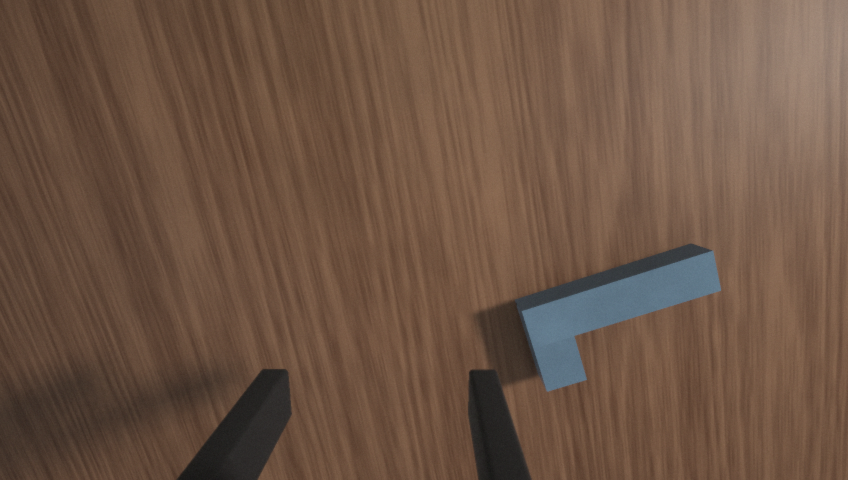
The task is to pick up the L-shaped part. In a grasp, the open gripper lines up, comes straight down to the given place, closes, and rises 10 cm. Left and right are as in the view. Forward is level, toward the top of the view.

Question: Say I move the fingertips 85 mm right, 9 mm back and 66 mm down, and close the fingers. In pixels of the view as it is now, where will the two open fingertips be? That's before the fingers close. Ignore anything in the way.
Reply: (501, 332) and (621, 332)

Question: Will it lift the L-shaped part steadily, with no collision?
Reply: No

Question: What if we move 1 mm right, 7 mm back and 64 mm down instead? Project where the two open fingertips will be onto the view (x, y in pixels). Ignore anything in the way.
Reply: (336, 330) and (456, 331)
